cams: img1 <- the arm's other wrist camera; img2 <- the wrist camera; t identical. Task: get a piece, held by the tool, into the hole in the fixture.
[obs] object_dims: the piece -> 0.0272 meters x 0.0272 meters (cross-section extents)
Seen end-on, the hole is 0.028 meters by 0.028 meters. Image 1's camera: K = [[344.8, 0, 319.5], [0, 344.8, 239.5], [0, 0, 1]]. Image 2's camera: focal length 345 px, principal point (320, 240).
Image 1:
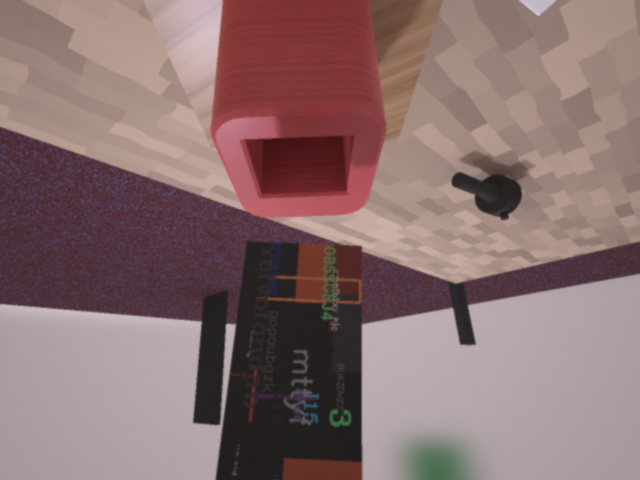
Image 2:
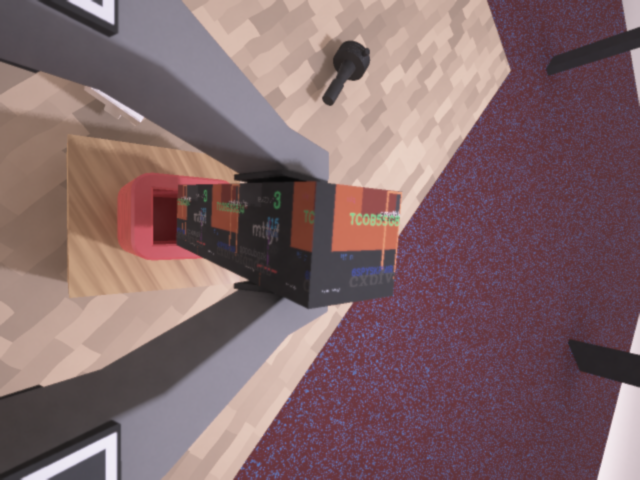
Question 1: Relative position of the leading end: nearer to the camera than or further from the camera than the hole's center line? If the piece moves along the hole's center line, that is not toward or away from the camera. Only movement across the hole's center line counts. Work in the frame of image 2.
Further
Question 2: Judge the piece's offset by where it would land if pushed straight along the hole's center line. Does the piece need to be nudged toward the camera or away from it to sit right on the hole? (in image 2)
Toward it
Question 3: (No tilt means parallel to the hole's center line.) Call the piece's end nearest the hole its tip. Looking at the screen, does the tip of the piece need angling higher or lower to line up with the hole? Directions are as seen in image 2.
Lower
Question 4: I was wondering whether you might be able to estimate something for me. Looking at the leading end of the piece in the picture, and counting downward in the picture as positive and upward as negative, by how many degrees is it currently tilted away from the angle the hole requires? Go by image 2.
-5.1°
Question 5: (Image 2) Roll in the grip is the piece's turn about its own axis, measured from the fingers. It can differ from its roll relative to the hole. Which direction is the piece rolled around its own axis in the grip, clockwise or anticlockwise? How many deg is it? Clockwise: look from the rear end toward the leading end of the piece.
0.0 deg
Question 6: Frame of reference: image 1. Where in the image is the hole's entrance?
(302, 171)
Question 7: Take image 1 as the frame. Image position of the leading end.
(306, 261)
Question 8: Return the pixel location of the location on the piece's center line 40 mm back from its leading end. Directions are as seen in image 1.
(296, 427)
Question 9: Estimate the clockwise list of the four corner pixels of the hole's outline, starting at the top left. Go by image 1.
(244, 141), (355, 137), (347, 193), (261, 197)
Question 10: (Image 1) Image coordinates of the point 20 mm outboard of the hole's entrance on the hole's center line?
(304, 234)
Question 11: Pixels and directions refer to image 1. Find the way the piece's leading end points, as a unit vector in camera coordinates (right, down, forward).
[0.04, -0.93, 0.37]
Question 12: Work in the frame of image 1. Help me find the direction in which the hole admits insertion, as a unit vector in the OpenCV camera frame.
[-0.04, -0.92, 0.38]
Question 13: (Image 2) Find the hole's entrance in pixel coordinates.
(182, 217)
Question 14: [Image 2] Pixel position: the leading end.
(207, 216)
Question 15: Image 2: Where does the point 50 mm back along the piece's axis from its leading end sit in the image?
(255, 225)
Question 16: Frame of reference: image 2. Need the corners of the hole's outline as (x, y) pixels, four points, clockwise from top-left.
(153, 188), (209, 192), (208, 243), (153, 244)
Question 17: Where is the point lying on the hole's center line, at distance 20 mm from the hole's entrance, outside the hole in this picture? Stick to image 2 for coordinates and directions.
(194, 216)
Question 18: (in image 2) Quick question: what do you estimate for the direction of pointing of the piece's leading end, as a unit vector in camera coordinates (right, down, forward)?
[-0.60, -0.12, 0.79]
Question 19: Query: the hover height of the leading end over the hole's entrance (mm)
26.2 mm
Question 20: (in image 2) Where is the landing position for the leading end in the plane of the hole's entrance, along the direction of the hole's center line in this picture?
(190, 217)
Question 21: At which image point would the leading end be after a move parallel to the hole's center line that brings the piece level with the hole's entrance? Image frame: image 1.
(303, 179)
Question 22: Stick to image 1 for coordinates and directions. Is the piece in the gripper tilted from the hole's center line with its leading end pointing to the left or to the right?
Right
